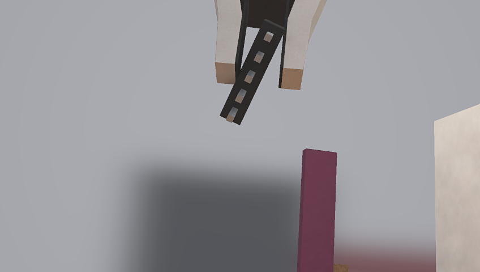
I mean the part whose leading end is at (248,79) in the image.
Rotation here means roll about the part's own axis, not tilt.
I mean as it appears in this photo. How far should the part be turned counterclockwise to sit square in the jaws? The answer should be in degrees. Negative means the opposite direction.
21
